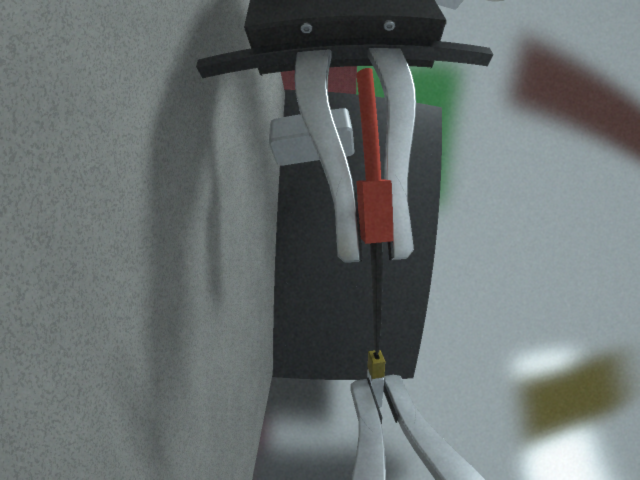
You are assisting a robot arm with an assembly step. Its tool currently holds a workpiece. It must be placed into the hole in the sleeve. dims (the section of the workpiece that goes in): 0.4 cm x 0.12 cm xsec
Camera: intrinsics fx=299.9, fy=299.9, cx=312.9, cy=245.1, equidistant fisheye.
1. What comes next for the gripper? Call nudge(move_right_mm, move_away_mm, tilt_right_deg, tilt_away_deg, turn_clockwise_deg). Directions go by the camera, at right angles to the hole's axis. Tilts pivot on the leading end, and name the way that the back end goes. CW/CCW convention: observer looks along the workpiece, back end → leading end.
nudge(0.0, 0.0, 1, 0, 0)
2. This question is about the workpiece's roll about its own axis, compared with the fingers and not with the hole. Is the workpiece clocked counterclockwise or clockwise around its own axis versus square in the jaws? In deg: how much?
Can't tell exactly from this view: somewhere between 16° clockwise and 20° counterclockwise. I'd look again from closer, or from another side.
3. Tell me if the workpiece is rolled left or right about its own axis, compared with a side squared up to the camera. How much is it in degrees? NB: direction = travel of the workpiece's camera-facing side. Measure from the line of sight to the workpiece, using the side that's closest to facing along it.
Unclear from this view: somewhere between 2° right and 38° right. A closer look or another angle would help.
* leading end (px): (376, 353)
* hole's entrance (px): (376, 355)
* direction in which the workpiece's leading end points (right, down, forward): [0.08, 0.96, 0.25]
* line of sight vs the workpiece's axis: 54°
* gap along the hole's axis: 1.1 mm
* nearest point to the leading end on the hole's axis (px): (376, 353)
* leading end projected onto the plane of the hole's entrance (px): (376, 355)
